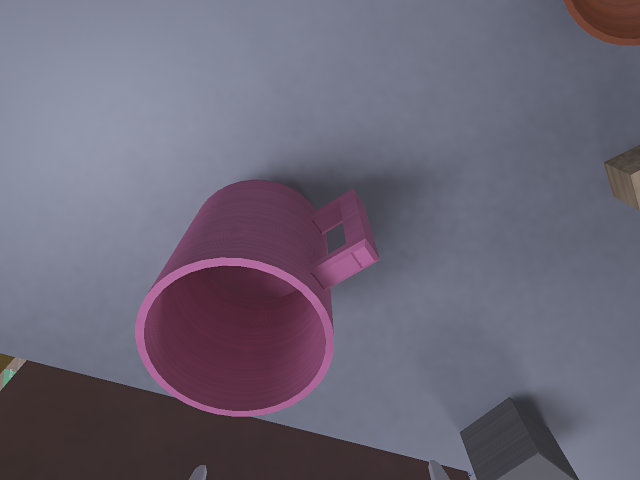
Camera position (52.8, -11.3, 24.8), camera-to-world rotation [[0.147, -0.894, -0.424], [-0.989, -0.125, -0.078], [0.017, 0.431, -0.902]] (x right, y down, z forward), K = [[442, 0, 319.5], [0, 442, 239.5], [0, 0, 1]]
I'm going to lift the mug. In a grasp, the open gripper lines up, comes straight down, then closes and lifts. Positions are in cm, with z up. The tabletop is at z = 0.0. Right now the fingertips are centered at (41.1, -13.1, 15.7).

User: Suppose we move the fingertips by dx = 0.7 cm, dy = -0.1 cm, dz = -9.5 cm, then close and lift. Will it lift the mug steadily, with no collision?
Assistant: Yes.

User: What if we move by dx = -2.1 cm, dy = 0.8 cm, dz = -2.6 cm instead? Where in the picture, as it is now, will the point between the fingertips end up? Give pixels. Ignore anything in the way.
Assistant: (287, 441)

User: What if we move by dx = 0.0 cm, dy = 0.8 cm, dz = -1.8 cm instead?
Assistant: (294, 415)

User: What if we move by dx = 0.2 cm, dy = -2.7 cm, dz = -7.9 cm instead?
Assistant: (373, 316)

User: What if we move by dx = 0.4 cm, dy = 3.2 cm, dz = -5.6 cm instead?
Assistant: (239, 330)

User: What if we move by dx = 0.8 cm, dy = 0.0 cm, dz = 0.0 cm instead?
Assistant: (322, 448)
